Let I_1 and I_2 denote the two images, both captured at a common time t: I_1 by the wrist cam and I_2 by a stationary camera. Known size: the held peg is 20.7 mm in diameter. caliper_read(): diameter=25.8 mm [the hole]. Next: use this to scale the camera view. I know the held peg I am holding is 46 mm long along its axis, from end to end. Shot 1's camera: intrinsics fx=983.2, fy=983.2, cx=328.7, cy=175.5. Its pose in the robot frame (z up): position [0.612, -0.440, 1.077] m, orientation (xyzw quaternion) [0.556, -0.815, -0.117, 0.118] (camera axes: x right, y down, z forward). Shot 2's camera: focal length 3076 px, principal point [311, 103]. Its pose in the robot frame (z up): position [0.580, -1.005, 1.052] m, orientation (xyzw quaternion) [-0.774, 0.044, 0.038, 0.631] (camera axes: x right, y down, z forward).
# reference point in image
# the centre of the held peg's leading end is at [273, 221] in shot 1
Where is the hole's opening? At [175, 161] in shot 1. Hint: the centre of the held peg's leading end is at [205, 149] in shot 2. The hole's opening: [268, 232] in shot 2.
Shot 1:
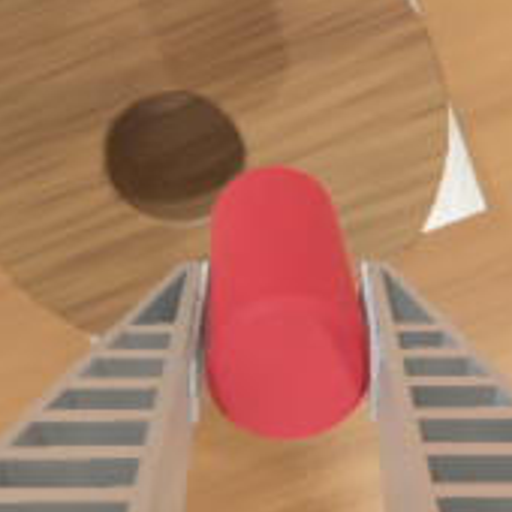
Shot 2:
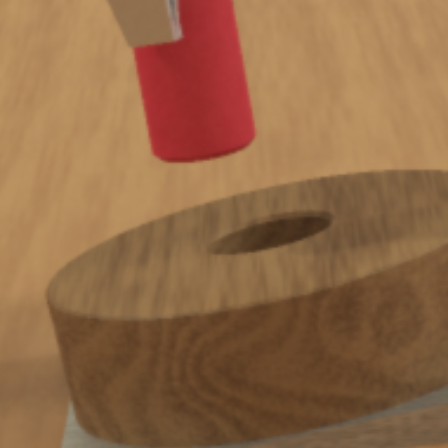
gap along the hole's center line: 22.5 mm
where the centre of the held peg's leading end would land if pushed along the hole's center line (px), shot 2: [230, 259]

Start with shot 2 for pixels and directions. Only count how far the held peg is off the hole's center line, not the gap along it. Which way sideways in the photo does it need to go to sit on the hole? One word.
right

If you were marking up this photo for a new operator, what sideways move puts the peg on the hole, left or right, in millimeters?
Right, 8.5 mm

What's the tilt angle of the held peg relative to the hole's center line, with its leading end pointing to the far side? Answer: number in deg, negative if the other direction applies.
1

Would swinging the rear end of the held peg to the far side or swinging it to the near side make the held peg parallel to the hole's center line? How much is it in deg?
far side, 1 degree

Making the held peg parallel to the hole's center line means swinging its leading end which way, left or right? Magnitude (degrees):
right, 3 degrees
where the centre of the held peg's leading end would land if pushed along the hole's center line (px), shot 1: [268, 167]
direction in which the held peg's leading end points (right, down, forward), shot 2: [0.17, 0.96, 0.22]
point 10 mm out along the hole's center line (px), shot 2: [257, 184]
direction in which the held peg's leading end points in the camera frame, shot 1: [-0.10, -0.36, 0.93]

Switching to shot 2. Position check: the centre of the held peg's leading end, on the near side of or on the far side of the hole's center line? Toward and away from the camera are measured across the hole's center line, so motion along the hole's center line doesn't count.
near side

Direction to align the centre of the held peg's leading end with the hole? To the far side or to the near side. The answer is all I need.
far side
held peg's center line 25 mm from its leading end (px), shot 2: [182, 25]

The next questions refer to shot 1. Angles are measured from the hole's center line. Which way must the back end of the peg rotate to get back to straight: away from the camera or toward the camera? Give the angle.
Away from the camera, 3°

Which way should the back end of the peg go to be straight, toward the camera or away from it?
Away from the camera, by 3°.
